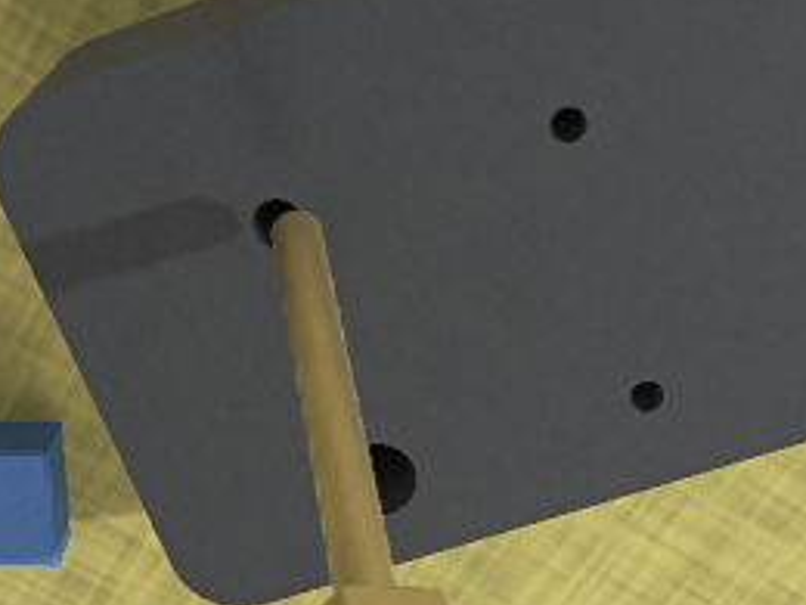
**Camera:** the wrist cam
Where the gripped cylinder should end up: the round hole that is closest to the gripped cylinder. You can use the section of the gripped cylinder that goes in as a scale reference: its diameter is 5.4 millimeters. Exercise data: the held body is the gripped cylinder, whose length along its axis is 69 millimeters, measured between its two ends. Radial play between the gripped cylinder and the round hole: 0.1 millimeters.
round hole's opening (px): (277, 224)
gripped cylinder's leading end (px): (296, 230)
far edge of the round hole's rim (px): (272, 248)
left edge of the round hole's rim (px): (252, 218)
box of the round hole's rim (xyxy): [251, 199, 302, 248]
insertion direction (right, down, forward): [0.00, -0.46, 0.89]
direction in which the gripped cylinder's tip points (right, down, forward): [-0.16, -0.72, 0.67]
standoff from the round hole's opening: 5.8 mm
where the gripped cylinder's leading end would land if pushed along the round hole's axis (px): (299, 214)
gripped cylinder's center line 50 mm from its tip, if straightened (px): (262, 423)
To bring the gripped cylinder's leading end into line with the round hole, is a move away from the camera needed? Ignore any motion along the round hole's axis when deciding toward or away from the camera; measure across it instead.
yes
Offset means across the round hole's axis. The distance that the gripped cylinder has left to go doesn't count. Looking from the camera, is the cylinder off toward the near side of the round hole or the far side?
Near side
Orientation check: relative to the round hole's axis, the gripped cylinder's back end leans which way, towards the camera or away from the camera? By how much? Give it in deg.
away, 17°
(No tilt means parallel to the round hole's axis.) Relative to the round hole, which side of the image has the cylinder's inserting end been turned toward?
Left
